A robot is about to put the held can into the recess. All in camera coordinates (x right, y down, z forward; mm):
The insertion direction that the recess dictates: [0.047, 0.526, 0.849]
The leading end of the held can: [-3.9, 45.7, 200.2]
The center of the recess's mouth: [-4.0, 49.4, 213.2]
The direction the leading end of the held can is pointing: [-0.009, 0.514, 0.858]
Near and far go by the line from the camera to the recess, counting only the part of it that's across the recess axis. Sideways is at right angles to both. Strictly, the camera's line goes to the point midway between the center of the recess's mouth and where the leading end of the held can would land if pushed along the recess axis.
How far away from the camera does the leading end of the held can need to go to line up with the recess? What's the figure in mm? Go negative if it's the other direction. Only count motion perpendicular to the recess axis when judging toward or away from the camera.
+3.7
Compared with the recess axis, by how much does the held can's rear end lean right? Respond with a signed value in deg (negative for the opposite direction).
+3
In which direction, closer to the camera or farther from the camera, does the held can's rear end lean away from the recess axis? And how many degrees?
closer, 1 degree
